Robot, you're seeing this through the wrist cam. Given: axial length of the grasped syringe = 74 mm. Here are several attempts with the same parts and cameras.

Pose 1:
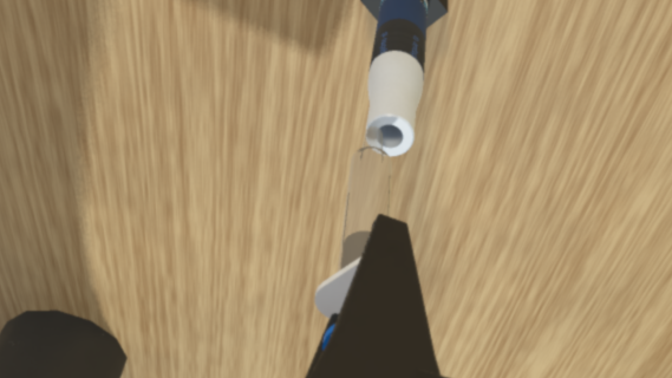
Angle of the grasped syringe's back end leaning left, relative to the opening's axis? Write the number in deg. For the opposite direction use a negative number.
-2
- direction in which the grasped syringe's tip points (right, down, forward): [-0.04, -0.68, 0.73]

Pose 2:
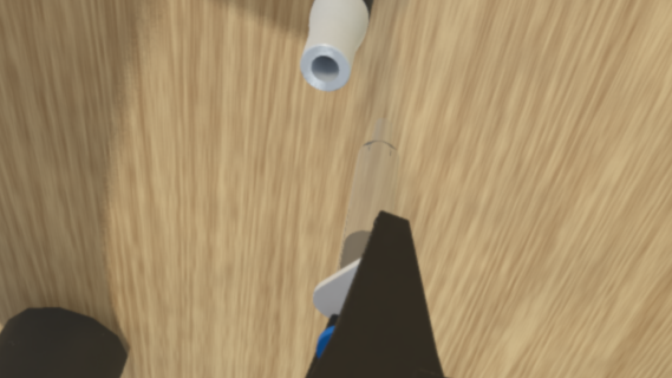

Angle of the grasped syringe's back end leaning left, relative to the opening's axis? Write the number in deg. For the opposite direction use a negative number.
0
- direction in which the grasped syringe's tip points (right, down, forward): [0.02, -0.72, 0.70]

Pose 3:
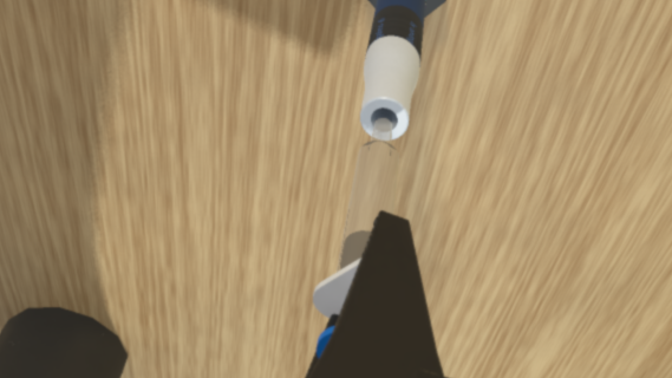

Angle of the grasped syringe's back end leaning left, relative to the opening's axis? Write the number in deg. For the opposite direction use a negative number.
0
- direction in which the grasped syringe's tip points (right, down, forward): [0.02, -0.72, 0.70]

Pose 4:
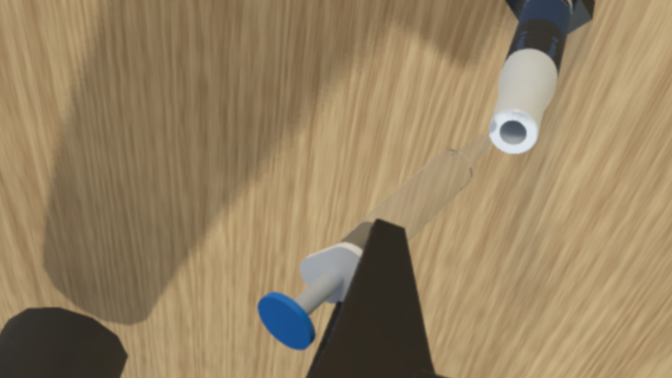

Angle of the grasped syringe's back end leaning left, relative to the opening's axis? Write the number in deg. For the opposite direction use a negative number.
18
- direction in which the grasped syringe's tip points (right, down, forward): [0.51, -0.58, 0.63]
